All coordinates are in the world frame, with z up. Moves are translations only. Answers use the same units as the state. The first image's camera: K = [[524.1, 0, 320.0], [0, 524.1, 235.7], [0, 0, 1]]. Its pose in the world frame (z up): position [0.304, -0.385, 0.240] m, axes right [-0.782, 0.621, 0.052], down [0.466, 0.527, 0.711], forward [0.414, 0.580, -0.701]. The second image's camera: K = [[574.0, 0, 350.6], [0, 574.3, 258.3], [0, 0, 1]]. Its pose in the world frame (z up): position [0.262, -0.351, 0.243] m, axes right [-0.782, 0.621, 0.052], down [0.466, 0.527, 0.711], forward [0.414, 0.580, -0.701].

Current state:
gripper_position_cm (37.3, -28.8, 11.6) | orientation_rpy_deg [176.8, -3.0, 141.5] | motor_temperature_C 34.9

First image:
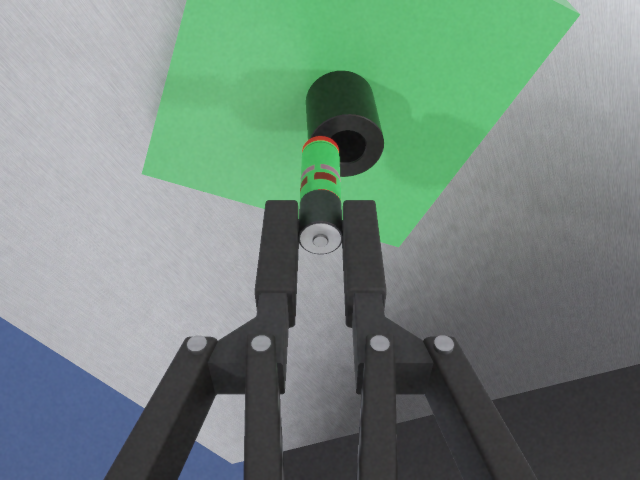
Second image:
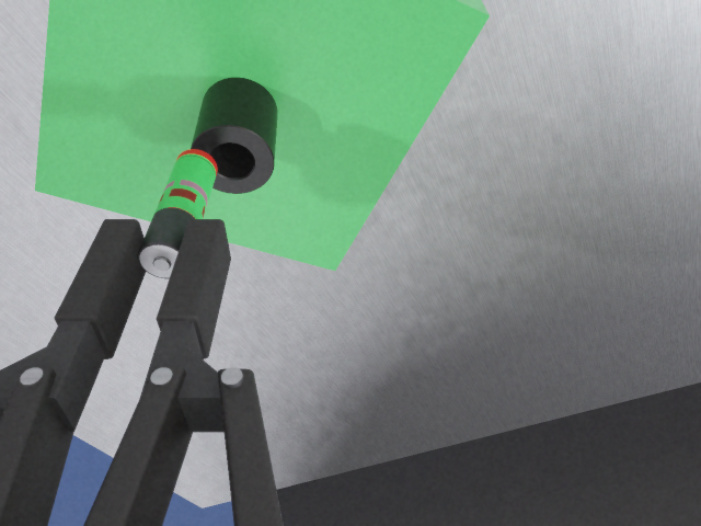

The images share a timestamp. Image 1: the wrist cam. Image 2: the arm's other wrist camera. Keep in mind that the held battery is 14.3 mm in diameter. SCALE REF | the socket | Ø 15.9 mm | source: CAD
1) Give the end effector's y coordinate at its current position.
-28.8
